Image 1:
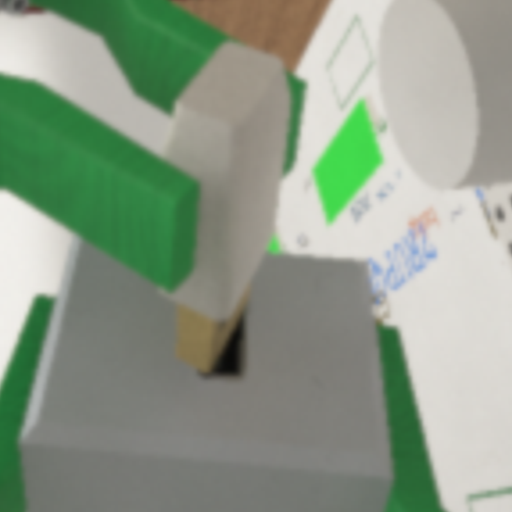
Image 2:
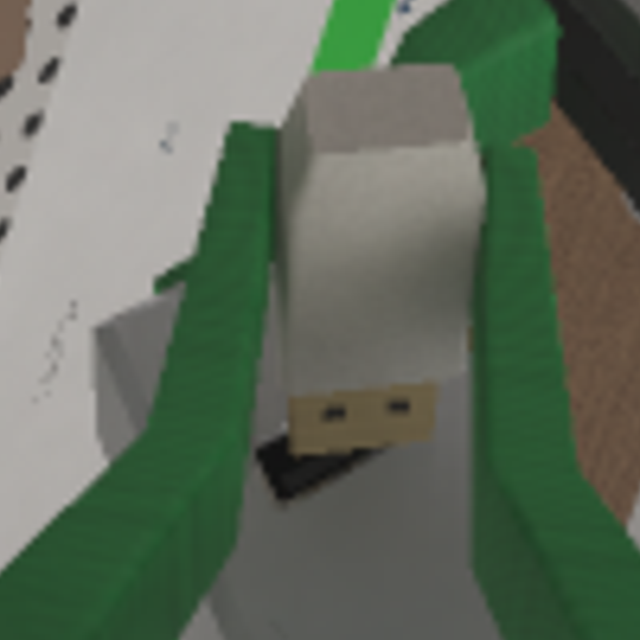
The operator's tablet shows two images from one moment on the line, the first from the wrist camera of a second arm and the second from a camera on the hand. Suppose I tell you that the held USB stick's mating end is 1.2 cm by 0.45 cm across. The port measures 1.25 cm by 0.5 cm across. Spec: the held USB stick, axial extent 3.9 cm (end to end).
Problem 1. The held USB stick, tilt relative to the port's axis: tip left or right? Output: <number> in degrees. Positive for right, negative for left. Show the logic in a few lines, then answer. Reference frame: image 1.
Tip at (213, 326)
30 mm back along its center line: (227, 148)
If it were straight, that would be at (227, 148)
The difference has a component of 0.0 px right
At about 9.37 px/mm, that's 0.0 / 9.37 = 0.0 mm
Its tail end leans asin(0.0 / 30) = 0° that way
Final answer: 0

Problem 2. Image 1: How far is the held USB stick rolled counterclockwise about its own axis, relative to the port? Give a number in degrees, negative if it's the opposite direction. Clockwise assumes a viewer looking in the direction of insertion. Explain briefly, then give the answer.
Across its tip, its midline runs from (197, 318) to (230, 334)
Matched to the port, that would run from (195, 325) to (231, 328)
So it's rolled about 23° clockwise
Final answer: -23

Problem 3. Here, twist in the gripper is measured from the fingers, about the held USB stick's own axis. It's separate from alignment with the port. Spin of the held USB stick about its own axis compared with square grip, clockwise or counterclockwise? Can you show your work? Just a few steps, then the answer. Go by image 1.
Across its tip, its midline runs from (197, 318) to (230, 334)
Square in the fingers, that would run from (199, 316) to (228, 337)
So it's rolled about 11° counterclockwise
Final answer: counterclockwise

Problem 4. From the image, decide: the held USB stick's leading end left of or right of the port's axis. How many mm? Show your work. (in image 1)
Tip at (213, 326), port at (223, 329)
Gap along the axis ≈ 3.1 mm
Pushed straight in, it lands at (212, 341)
Its miss has a component of 9.9 px left
Scale that way ≈ 7.89 px/mm
Offset = 9.9 / 7.89 = 1.3 mm
Final answer: 1.3 mm left

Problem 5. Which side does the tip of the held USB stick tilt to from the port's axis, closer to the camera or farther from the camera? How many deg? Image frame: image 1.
0°

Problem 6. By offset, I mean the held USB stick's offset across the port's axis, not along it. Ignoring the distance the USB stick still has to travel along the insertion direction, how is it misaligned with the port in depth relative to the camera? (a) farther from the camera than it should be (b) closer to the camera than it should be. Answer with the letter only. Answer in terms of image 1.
b

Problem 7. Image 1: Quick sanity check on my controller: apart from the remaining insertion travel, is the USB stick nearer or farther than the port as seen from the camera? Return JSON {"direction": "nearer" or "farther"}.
{"direction": "nearer"}
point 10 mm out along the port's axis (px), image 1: (227, 277)
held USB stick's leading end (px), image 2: (359, 422)
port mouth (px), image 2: (330, 440)
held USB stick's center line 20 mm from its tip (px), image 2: (371, 273)
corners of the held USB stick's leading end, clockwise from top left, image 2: (286, 403), (424, 387), (433, 442), (291, 458)
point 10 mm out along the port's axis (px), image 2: (335, 370)
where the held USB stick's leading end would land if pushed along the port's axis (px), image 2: (357, 443)
